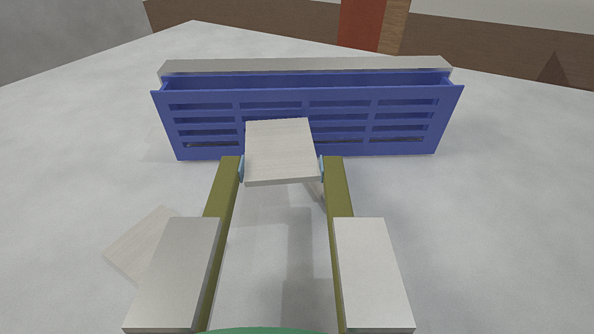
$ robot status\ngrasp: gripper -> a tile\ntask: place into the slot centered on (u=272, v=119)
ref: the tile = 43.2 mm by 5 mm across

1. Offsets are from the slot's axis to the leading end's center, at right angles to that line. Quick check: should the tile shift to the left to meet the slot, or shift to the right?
It should shift to the left.

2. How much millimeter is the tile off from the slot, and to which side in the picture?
4 mm to the right

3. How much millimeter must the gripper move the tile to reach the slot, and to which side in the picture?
4 mm to the left

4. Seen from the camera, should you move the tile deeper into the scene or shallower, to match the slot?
Deeper

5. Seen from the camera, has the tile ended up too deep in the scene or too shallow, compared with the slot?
Too shallow

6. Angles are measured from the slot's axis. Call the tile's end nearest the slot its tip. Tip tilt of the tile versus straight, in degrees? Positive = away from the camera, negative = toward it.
-3°

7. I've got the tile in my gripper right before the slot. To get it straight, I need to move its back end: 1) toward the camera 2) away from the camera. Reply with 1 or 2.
1

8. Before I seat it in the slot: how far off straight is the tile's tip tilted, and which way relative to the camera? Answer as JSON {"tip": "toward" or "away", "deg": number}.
{"tip": "toward", "deg": 3}

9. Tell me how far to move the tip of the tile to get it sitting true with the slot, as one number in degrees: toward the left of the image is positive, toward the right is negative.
-4°

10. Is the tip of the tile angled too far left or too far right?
Too far left

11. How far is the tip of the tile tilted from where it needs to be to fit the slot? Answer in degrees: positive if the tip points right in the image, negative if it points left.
-4°
